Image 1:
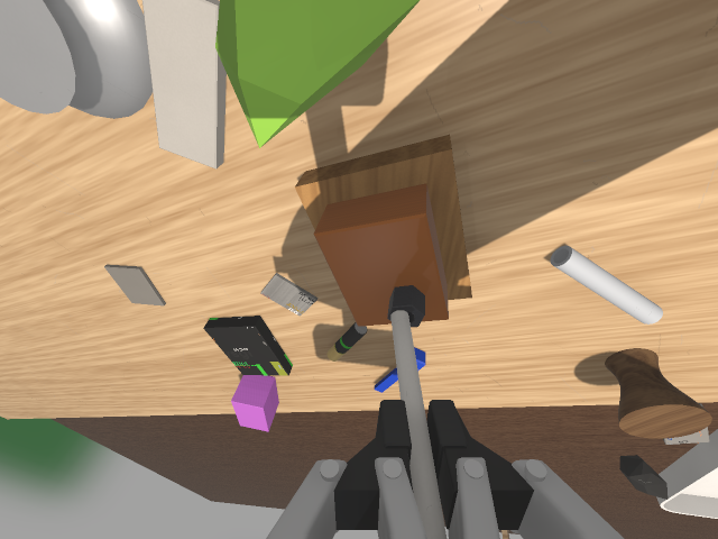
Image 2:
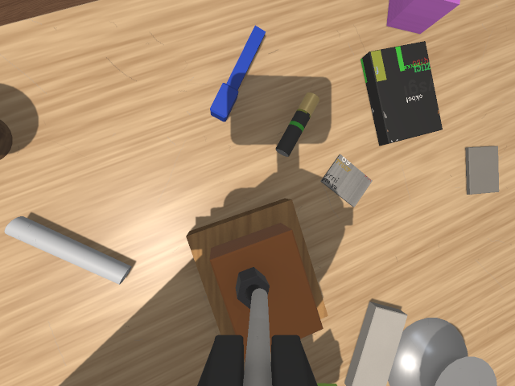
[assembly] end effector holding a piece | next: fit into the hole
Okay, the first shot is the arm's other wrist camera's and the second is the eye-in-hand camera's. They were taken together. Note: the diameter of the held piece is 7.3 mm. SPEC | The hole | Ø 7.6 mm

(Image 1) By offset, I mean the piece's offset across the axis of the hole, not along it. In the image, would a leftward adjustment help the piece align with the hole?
No
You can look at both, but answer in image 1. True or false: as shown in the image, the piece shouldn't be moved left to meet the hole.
True
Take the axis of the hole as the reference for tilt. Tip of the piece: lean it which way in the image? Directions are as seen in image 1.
Right
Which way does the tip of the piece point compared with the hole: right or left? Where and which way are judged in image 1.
Left
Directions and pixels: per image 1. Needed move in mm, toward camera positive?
-1.6 mm
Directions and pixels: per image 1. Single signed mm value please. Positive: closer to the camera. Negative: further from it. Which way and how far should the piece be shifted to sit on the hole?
-1.6
